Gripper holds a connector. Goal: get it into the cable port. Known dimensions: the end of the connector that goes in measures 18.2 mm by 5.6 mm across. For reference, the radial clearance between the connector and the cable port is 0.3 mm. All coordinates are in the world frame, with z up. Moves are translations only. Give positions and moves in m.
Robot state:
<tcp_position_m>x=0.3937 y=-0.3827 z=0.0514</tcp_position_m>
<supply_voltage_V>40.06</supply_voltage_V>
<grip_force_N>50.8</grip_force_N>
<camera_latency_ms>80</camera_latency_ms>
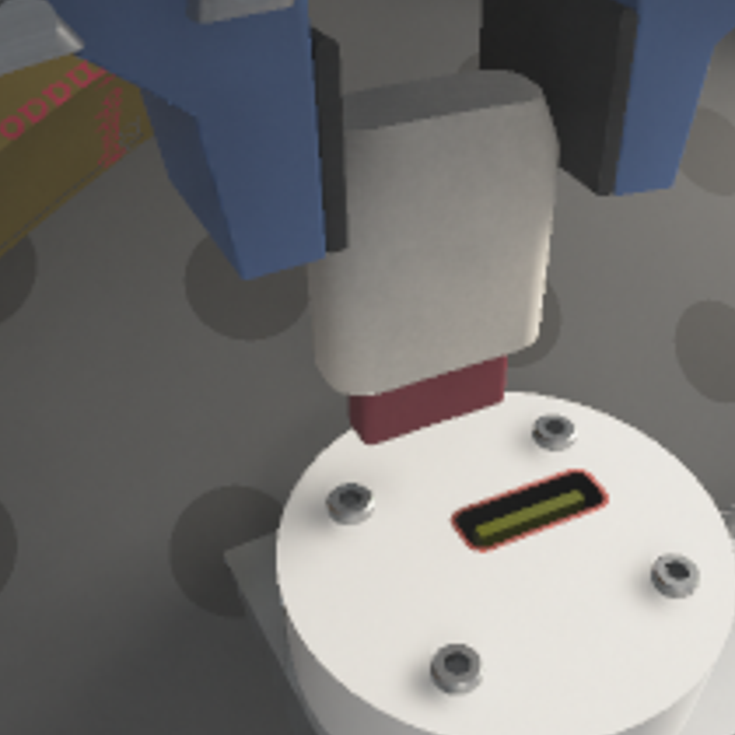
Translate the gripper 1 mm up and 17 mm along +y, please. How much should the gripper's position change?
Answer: x=0.0000 y=0.0170 z=0.0010

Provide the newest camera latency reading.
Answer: 80 ms
